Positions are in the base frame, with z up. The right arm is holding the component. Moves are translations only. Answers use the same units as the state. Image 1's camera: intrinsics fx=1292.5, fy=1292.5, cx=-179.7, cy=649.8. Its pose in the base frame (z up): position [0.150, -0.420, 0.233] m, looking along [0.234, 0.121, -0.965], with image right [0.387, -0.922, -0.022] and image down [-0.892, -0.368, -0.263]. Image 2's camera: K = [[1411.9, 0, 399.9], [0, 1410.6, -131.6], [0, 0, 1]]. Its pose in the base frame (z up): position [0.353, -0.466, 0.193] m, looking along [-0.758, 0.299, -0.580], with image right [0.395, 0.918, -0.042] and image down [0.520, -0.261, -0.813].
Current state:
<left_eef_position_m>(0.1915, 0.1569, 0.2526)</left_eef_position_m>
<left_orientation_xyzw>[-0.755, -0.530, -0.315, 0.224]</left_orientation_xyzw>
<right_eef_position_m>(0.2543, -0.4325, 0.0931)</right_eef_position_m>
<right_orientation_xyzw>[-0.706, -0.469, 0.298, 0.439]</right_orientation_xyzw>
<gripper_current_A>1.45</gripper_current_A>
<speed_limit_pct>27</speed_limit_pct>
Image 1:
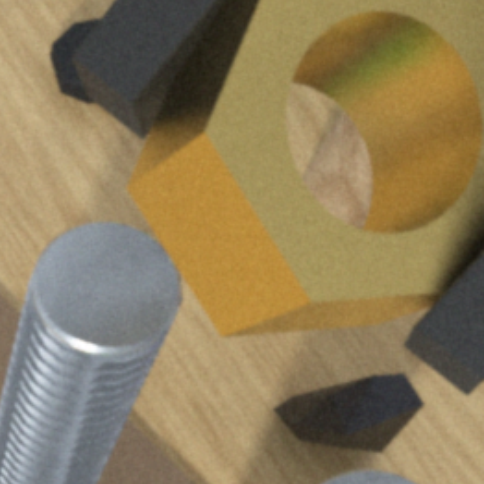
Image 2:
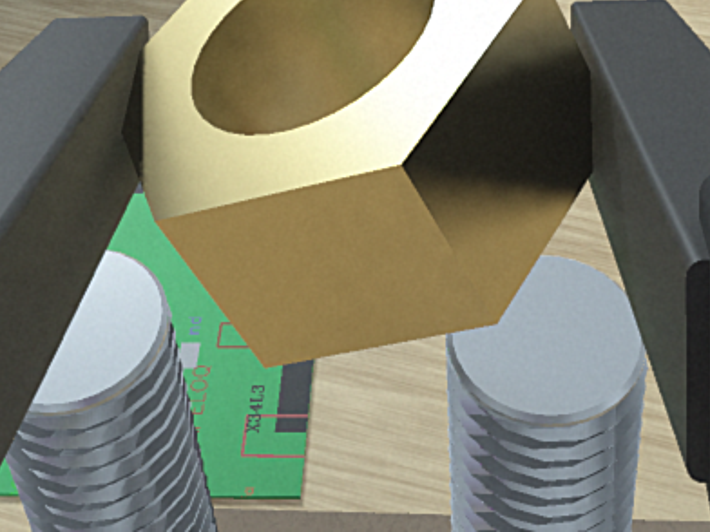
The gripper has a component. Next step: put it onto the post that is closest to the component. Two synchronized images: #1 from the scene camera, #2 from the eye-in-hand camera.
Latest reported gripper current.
1.45 A

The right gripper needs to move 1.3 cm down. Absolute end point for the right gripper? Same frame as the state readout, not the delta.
(0.2543, -0.4325, 0.0801)
